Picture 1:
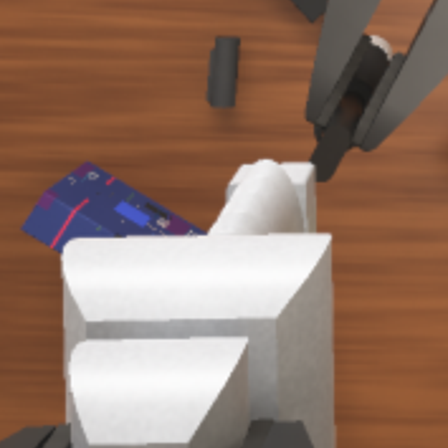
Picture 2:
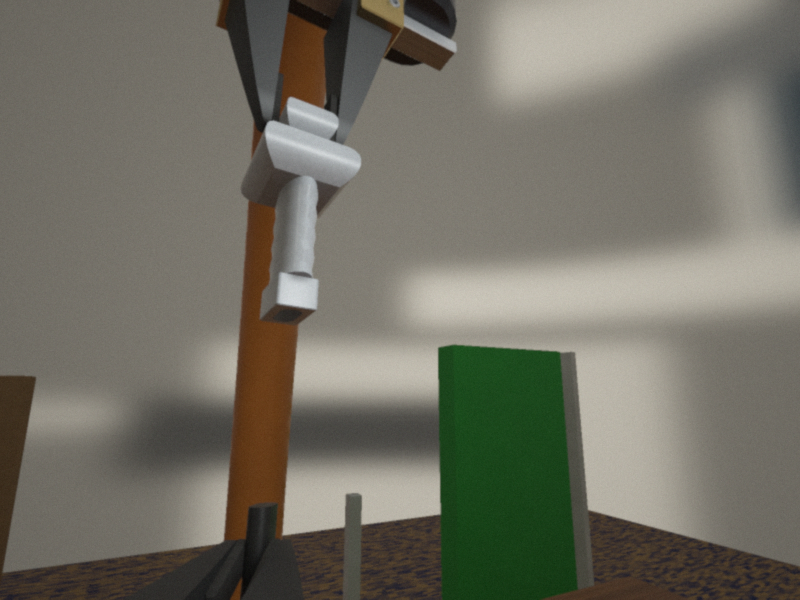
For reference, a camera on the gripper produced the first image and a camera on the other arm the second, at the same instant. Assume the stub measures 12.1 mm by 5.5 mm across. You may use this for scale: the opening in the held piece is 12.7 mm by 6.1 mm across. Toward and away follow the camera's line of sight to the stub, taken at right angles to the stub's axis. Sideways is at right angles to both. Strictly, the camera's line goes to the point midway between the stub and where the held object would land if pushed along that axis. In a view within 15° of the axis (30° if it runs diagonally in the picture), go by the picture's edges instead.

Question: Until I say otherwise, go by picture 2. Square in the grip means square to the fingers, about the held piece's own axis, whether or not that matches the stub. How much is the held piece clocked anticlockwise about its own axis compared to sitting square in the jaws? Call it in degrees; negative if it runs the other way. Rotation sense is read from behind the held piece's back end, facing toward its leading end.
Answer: 0.0
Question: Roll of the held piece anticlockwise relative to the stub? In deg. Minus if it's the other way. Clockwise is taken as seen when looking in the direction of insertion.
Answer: 29.1
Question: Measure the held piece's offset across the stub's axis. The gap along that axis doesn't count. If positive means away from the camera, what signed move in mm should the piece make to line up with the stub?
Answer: +4.8 mm
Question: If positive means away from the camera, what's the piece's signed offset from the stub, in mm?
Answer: -4.8 mm
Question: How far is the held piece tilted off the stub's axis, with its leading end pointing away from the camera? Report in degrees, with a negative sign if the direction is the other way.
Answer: 0.0
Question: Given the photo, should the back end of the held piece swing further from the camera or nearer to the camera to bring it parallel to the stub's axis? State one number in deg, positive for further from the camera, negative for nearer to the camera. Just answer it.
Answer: 0.0
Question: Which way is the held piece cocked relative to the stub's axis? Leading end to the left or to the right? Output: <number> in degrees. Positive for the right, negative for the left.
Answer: 0.0
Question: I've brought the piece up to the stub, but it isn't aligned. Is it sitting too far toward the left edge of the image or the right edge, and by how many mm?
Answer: The right edge, 2.1 mm
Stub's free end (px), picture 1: x=328, y=153
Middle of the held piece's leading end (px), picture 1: x=278, y=222
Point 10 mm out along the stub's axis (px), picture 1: x=321, y=171
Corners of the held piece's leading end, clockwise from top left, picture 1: x=240, y=163, x=315, y=162, x=317, y=280, x=242, y=281
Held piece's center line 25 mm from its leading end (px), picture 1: x=243, y=295
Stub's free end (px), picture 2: x=263, y=504
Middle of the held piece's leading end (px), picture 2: x=287, y=315
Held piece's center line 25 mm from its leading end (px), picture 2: x=293, y=235
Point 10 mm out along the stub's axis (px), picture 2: x=267, y=462
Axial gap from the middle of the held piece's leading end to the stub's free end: 48.6 mm
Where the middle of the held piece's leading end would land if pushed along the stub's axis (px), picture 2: x=272, y=506
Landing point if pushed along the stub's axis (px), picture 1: x=324, y=127
